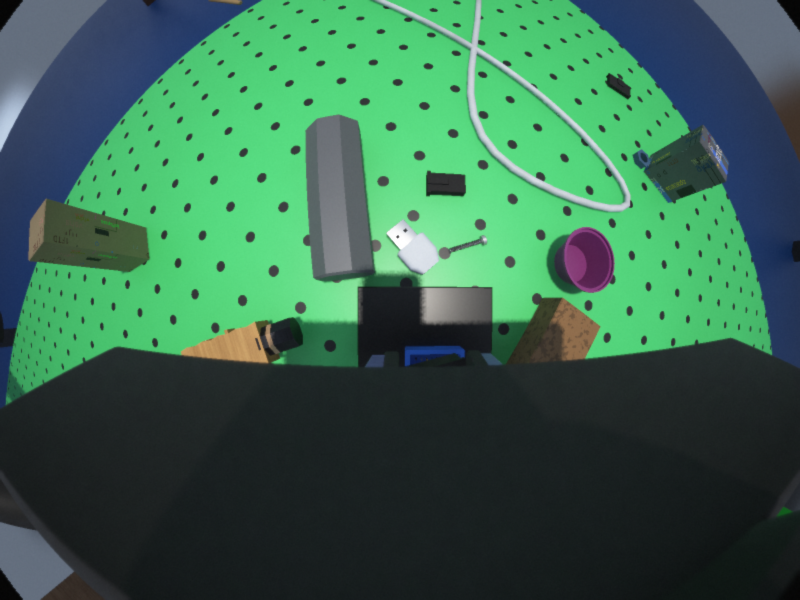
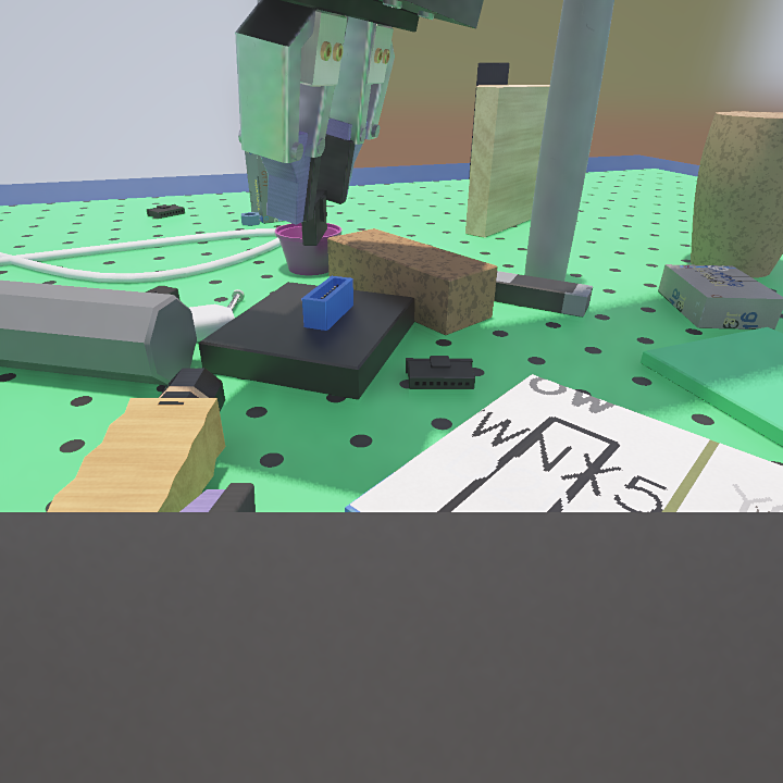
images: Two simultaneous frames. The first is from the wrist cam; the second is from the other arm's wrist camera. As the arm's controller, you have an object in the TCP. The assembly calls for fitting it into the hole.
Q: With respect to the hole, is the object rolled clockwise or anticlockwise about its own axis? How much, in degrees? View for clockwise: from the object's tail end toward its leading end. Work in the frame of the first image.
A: Anticlockwise, 14.8°

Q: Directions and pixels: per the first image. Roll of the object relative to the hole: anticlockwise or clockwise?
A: Anticlockwise

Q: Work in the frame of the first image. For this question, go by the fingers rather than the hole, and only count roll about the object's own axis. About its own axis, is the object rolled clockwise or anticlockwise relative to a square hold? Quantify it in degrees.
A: Anticlockwise, 14.8°

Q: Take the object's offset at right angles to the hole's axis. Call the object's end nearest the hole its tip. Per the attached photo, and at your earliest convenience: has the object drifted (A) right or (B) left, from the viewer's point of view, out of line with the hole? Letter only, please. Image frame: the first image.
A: B

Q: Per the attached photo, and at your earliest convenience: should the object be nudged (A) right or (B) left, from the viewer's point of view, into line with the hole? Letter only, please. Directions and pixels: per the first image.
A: A

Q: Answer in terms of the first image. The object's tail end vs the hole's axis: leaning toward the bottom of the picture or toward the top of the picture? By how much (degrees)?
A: 0.0°

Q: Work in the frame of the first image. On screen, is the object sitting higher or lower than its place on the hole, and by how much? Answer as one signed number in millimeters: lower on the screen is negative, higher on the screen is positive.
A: +1.8 mm

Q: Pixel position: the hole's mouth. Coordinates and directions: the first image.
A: [435, 360]

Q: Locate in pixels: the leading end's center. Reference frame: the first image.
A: [429, 366]

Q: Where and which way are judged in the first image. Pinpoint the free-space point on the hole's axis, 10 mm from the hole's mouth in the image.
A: [438, 364]

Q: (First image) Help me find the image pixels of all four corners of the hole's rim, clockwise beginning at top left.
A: [409, 354], [460, 353], [460, 365], [409, 366]

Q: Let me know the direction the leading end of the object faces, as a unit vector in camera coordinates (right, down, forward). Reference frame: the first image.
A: [0.00, 0.00, 1.00]

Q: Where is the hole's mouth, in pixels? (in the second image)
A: [328, 288]

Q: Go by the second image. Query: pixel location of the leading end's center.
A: [315, 237]

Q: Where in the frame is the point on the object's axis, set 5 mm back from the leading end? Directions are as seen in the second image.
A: [314, 223]

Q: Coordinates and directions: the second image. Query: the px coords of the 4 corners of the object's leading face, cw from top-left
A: [314, 229], [327, 229], [317, 246], [302, 245]

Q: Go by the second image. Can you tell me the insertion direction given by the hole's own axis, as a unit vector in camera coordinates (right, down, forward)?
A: [-0.01, 0.86, 0.50]

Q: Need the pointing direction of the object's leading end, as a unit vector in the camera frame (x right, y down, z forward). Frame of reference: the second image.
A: [-0.01, 0.86, 0.50]

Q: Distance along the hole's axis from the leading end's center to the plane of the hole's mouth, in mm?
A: 20.6 mm

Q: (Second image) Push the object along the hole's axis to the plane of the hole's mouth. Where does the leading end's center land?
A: [318, 291]

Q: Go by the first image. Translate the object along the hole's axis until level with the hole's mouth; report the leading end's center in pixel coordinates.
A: [424, 356]

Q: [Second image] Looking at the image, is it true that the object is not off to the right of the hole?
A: Yes

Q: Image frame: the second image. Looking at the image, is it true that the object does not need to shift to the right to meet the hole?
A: No
